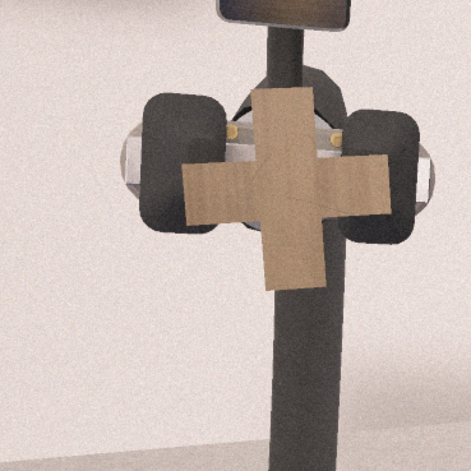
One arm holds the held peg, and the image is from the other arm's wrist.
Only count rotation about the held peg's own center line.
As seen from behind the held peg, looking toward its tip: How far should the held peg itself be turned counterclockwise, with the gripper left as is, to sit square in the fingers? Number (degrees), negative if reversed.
+7

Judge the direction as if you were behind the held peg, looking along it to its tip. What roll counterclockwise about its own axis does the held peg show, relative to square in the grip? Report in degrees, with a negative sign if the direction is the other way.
-7

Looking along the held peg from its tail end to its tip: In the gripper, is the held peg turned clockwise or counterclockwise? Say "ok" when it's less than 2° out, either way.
Clockwise

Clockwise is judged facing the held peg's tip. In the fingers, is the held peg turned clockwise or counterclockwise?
Counterclockwise
